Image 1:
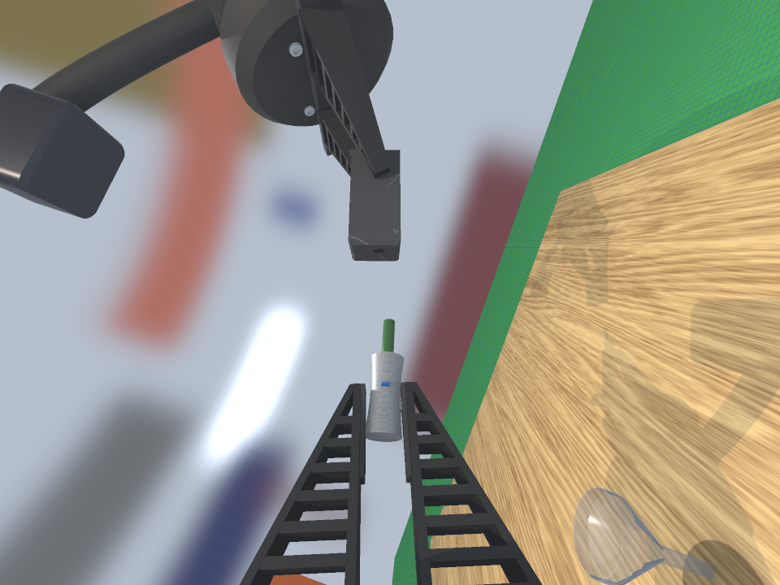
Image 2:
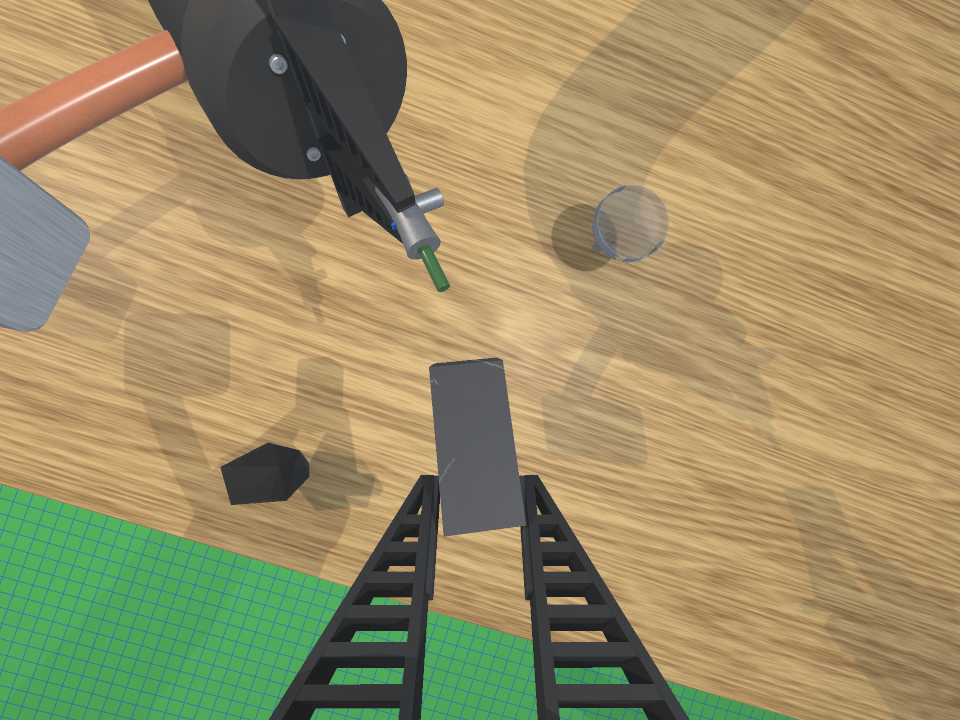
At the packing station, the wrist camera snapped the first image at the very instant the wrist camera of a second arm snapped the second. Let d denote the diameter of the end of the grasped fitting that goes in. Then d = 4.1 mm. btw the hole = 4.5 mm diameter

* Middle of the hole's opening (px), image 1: (379, 251)
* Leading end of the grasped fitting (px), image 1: (389, 321)
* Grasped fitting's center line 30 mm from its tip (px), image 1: (384, 406)
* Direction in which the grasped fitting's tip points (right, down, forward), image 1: [0.05, -0.81, 0.59]
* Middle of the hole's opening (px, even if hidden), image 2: (456, 372)
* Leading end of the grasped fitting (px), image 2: (444, 288)
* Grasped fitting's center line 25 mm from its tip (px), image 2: (409, 220)
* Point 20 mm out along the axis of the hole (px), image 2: (449, 304)
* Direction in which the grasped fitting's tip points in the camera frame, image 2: [0.44, 0.88, -0.20]
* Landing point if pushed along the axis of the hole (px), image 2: (453, 376)
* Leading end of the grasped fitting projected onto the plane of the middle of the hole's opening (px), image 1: (389, 250)
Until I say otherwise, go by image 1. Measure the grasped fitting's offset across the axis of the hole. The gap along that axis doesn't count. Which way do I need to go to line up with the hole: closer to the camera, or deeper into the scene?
Deeper into the scene.
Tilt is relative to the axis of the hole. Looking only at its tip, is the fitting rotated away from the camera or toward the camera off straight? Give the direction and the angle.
Away from the camera, 20°
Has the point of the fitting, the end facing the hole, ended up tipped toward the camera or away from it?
Away from it
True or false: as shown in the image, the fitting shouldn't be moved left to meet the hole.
False
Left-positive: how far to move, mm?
4 mm
